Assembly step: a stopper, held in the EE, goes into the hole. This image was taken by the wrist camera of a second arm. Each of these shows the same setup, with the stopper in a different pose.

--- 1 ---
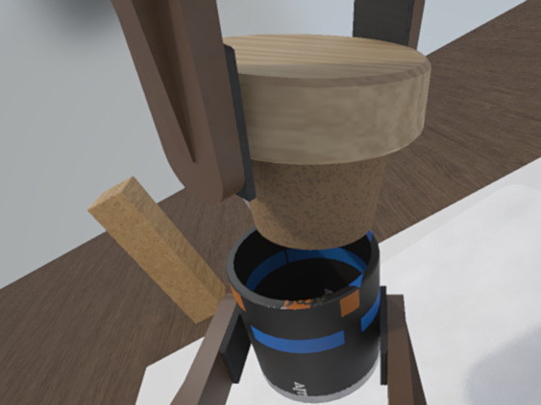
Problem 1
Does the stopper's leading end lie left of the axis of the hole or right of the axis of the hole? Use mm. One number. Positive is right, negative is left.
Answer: 4.1

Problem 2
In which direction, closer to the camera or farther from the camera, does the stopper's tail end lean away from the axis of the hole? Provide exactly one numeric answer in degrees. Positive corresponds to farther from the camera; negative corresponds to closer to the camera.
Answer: 4

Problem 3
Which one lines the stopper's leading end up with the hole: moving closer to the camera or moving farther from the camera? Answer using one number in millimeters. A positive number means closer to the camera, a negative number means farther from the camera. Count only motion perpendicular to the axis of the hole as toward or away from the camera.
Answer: 4.8

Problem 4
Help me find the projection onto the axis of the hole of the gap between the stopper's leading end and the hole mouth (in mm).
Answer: 6.0

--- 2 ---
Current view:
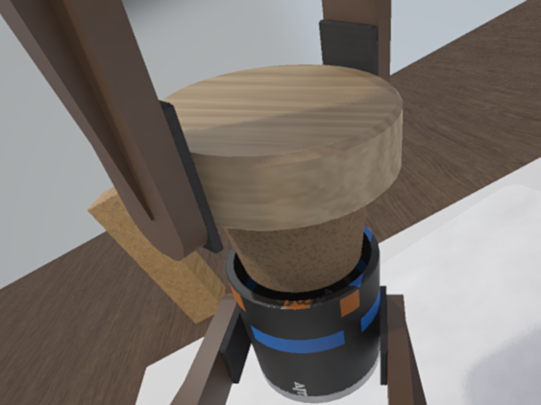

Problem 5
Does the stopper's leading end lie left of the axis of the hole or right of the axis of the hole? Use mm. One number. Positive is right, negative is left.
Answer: 0.0

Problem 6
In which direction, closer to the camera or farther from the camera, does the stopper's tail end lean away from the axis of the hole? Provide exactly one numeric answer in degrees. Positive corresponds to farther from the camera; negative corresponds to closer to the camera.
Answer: 0

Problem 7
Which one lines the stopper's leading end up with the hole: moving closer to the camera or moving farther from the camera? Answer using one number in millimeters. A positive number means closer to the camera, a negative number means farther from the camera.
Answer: 0.0

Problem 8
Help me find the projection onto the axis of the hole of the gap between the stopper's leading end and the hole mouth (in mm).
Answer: 0.2

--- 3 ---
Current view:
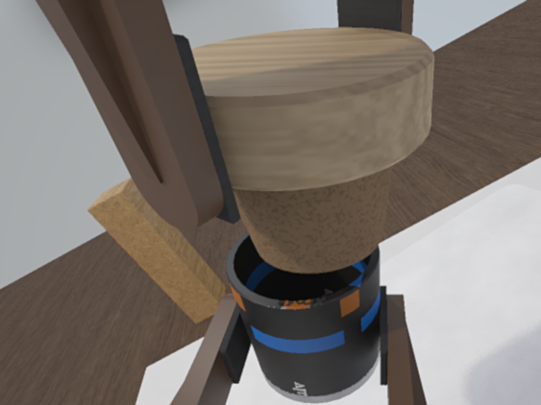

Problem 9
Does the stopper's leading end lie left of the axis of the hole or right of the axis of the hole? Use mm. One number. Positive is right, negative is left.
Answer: 4.4

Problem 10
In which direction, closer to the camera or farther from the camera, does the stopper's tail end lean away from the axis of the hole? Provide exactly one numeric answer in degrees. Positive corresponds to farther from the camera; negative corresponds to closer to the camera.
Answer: 3

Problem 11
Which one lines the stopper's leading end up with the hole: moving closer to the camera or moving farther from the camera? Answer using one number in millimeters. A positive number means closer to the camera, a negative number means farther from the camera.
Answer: -4.4

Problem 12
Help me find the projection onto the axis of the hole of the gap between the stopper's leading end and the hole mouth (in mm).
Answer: 8.1

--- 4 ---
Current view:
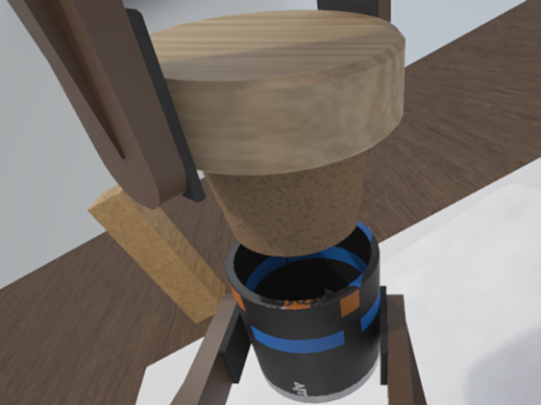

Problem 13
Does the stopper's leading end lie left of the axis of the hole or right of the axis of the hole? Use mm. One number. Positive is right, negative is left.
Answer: 0.0

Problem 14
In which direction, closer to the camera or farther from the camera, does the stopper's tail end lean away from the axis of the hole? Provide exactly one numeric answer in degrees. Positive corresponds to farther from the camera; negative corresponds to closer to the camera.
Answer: 0

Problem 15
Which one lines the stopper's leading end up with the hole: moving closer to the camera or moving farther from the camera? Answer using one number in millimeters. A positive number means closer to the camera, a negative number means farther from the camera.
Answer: 0.0

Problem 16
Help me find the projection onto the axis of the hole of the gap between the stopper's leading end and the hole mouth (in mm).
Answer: 10.0

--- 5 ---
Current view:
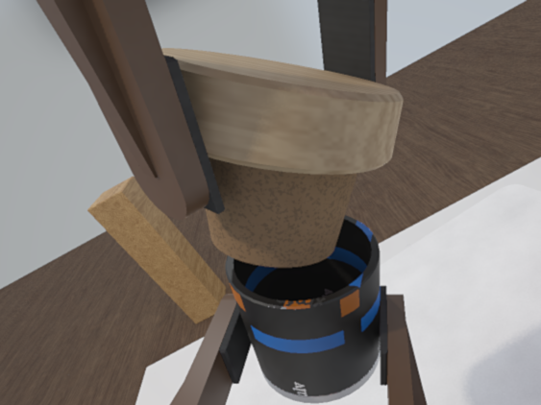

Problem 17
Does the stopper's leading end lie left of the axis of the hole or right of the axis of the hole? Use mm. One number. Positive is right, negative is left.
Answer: -5.6

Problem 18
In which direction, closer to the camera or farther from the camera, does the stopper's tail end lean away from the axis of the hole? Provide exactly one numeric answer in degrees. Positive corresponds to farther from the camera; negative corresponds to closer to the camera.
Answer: 10

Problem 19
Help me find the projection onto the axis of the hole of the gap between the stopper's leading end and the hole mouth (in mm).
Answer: 4.6

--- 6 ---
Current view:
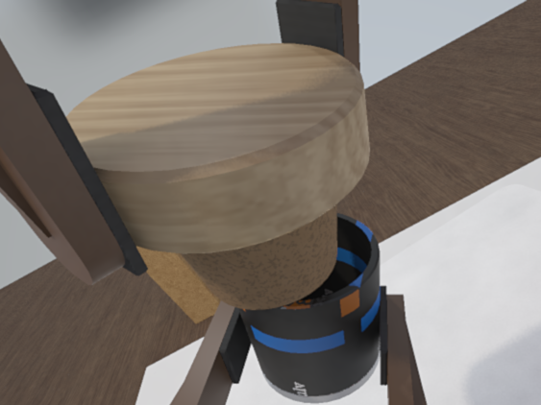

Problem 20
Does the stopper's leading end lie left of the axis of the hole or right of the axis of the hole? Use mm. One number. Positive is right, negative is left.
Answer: -7.0

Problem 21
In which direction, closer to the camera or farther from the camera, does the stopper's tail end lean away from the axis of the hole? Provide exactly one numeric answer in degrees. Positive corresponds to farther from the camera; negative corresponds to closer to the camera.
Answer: -2

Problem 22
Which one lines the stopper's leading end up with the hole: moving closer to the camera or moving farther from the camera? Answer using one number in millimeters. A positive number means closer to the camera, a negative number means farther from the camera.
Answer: -7.7

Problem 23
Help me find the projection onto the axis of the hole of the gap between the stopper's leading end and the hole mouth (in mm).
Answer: 5.6

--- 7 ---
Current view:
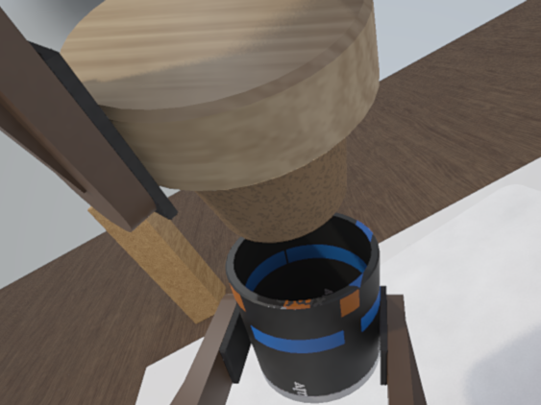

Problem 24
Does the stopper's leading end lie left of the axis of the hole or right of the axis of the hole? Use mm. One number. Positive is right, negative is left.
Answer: -2.0

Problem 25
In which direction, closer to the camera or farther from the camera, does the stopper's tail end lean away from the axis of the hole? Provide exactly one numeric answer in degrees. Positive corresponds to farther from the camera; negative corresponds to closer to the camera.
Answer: -13

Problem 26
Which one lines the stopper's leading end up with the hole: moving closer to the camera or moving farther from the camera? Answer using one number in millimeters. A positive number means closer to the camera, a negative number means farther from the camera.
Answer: 1.6

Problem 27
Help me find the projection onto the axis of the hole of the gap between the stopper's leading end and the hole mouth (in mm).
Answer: 15.9

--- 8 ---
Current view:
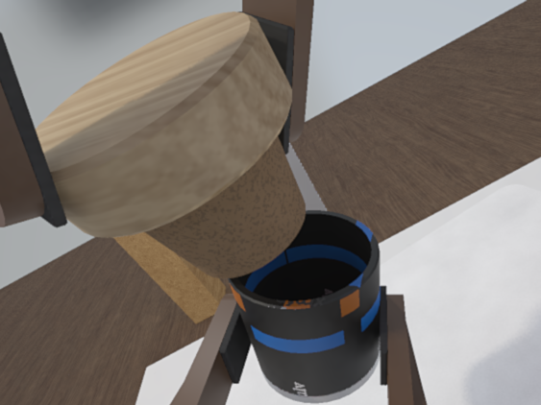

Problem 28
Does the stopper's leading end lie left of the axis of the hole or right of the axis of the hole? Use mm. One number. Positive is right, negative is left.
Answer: -10.6

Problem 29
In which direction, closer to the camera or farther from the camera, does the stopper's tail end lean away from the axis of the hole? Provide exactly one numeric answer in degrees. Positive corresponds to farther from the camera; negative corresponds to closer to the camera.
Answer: -2

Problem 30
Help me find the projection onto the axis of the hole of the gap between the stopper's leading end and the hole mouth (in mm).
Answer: 7.3
